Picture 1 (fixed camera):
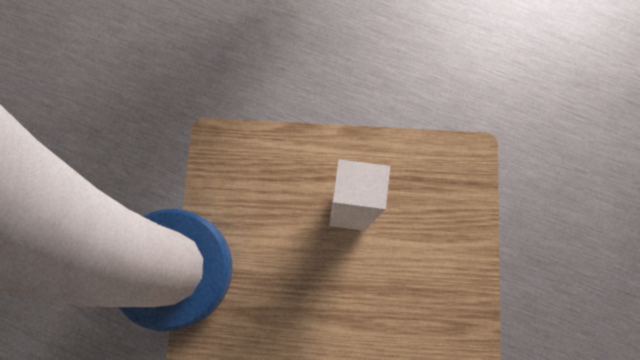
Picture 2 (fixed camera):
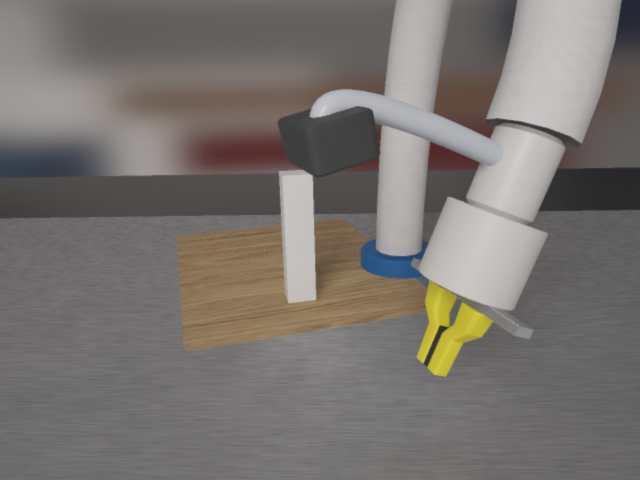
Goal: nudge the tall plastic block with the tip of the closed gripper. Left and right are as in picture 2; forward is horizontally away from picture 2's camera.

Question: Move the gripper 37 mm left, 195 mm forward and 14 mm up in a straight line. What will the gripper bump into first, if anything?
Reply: Nothing
